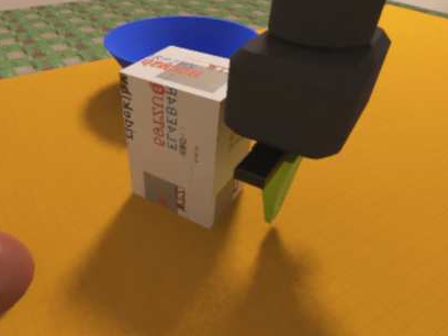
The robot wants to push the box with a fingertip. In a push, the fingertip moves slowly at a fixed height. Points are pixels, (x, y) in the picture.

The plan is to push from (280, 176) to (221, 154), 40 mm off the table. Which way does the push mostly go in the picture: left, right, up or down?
left

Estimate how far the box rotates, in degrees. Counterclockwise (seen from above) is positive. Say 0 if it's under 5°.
0
